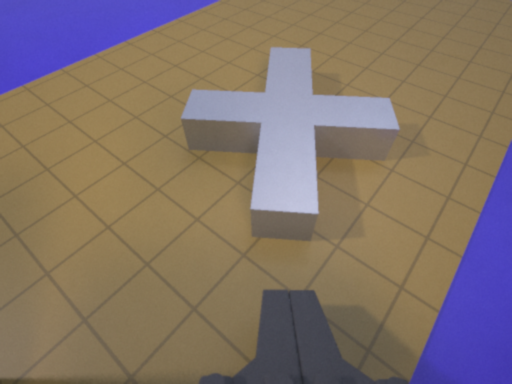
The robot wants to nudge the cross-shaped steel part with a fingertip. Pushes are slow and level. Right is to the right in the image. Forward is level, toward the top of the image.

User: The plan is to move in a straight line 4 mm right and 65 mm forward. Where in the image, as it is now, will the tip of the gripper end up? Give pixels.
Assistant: [286, 177]

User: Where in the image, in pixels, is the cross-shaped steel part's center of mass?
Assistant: [286, 124]

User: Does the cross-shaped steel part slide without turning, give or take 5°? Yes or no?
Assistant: Yes

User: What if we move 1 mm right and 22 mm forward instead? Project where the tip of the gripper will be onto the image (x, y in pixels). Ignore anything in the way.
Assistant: [286, 256]
